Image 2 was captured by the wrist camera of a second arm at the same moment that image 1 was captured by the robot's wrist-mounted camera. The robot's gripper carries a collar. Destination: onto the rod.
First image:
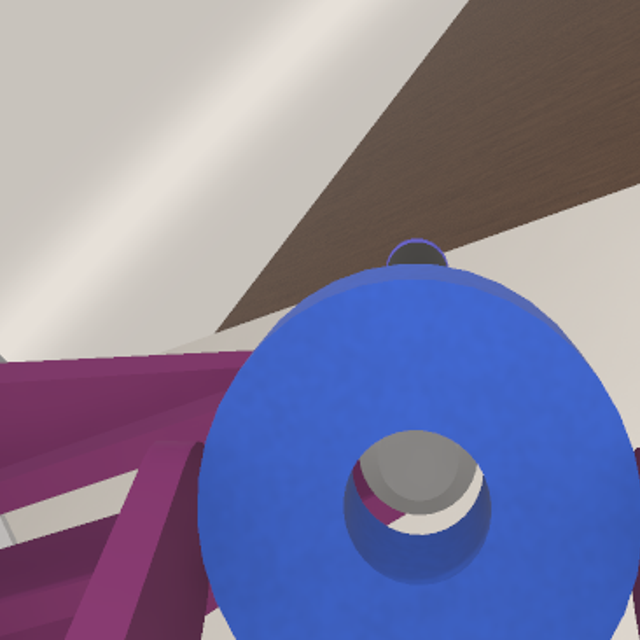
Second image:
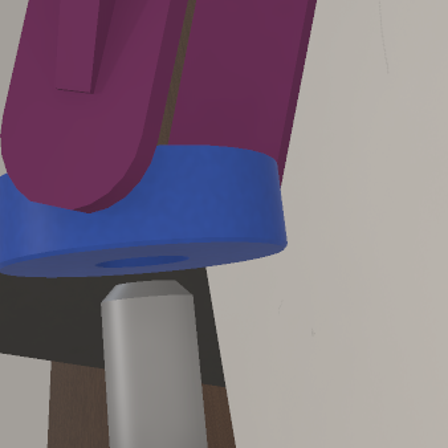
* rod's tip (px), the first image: (418, 458)
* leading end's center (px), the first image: (417, 465)
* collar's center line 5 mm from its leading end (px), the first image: (417, 494)
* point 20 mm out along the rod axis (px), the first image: (419, 603)
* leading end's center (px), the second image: (142, 261)
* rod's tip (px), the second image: (145, 283)
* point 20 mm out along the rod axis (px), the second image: (127, 56)
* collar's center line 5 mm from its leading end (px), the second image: (137, 202)
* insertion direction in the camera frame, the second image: [0.08, 0.95, -0.30]
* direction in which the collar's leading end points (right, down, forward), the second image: [0.08, 0.95, -0.30]
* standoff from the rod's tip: 1.8 mm
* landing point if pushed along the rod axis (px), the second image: (144, 283)
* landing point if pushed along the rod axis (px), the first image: (417, 456)

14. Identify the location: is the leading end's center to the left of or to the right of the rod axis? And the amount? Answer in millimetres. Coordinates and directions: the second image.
left, 0.1 mm

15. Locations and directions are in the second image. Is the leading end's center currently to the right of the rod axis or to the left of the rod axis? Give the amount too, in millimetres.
left, 0.1 mm

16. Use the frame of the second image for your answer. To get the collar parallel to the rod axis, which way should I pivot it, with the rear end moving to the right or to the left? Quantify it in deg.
0°
